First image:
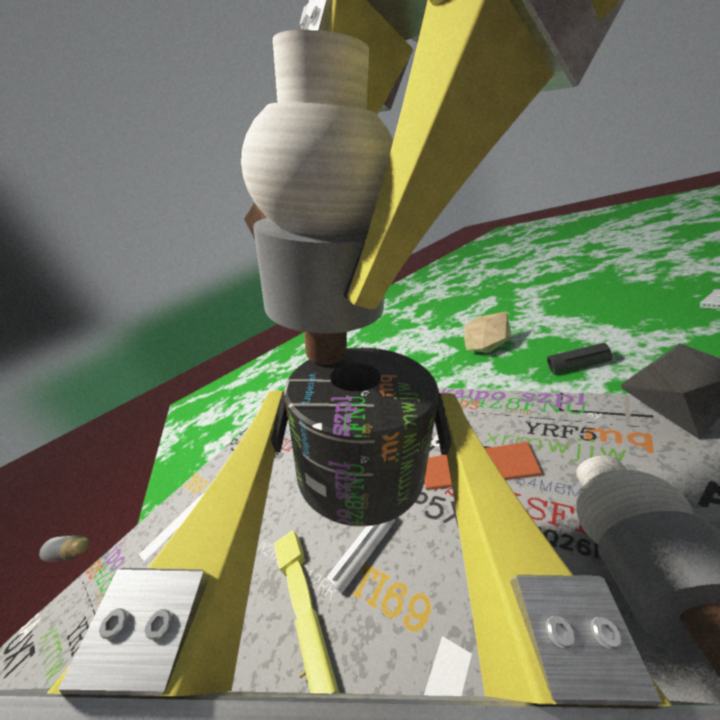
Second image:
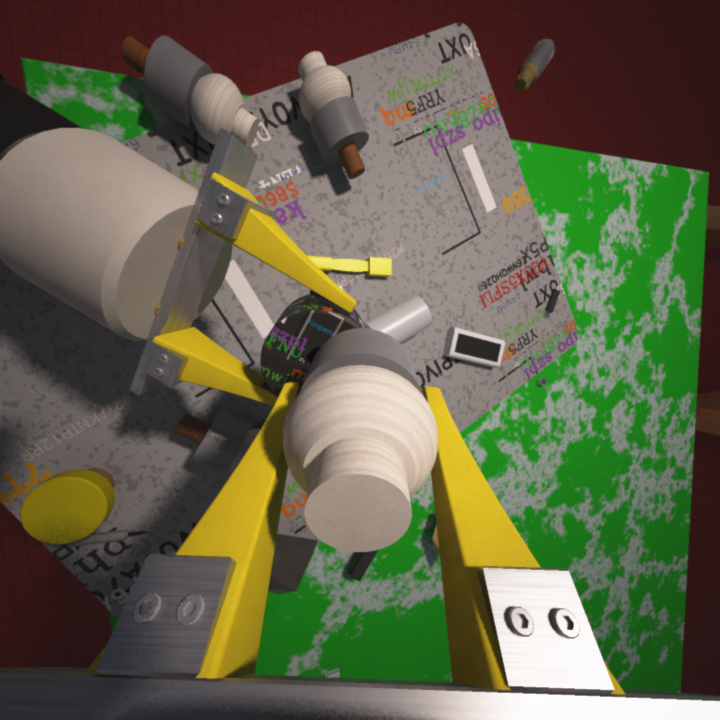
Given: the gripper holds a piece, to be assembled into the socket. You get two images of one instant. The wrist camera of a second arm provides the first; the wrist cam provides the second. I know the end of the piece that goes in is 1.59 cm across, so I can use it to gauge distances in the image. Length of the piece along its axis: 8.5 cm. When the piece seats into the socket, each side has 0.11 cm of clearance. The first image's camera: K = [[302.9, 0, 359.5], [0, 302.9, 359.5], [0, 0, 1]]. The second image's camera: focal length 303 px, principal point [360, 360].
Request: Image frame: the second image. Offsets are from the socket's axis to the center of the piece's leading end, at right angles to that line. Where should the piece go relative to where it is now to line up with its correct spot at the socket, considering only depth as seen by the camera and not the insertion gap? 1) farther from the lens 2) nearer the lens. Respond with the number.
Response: 1
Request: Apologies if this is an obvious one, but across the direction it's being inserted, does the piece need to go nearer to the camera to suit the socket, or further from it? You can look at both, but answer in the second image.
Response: further
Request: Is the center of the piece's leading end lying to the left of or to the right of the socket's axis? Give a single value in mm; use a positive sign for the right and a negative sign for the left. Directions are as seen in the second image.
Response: 18
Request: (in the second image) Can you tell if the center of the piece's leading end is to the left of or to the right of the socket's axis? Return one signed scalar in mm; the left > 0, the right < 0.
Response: -18
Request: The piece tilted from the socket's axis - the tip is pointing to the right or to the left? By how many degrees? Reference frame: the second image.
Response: right, 5 deg
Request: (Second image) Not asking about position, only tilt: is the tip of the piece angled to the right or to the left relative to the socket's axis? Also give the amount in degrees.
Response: right, 5 deg
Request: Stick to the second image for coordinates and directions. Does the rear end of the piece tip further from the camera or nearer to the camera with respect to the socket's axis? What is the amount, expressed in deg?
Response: 0 deg
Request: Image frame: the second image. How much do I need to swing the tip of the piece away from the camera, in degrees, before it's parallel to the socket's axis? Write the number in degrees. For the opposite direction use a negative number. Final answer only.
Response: 0
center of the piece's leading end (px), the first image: [326, 353]
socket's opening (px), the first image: [355, 376]
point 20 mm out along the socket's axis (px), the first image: [355, 324]
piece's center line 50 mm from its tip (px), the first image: [324, 213]
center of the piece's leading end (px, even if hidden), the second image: [362, 358]
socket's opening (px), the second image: [324, 364]
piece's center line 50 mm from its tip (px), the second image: [360, 418]
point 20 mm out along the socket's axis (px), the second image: [322, 383]
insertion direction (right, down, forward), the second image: [-0.07, -0.39, 0.92]
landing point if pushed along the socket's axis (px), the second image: [362, 356]
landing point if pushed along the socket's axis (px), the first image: [326, 357]
